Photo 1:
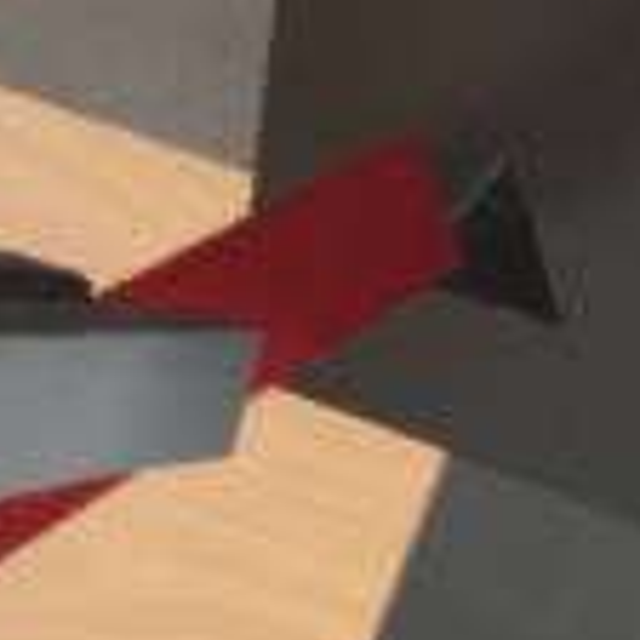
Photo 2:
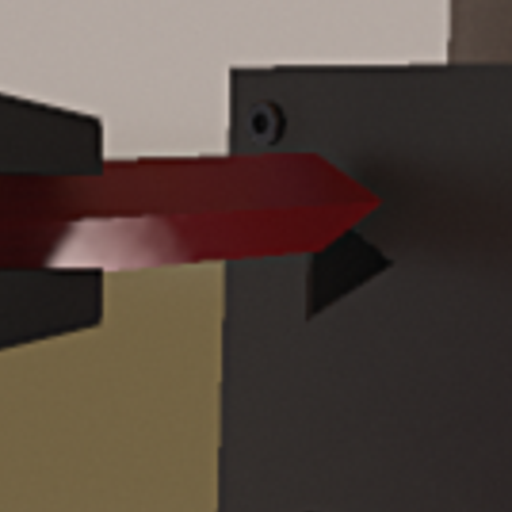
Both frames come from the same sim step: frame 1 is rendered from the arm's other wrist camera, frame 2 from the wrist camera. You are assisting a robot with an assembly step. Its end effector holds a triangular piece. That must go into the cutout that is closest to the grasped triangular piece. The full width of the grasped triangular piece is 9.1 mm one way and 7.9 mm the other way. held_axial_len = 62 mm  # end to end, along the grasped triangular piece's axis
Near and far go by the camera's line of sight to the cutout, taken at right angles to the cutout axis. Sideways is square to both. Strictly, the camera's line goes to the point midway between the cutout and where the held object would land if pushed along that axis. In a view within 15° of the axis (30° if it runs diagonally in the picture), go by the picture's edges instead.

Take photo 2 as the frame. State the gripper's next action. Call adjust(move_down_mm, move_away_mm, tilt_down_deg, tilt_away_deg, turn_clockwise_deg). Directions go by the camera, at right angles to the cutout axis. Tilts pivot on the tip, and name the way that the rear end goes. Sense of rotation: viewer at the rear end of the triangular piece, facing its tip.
adjust(5.2, 2.5, -3, 0, 2)

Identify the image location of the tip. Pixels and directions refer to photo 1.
[404, 207]

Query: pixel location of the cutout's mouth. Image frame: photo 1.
[490, 255]

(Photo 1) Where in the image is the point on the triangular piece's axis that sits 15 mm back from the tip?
[288, 274]

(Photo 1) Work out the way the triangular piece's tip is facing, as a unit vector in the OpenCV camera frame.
[0.37, -0.31, 0.88]

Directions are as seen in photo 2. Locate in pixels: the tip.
[338, 201]

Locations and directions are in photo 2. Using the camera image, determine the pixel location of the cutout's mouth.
[336, 258]

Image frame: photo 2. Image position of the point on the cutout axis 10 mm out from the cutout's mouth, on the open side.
[261, 260]

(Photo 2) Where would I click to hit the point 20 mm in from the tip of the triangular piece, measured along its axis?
[177, 211]

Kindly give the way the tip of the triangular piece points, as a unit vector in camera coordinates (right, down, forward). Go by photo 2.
[0.62, -0.05, 0.78]

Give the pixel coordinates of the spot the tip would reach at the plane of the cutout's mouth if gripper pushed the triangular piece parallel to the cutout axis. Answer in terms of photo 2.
[356, 202]

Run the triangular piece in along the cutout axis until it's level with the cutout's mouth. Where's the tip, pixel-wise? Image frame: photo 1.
[423, 198]
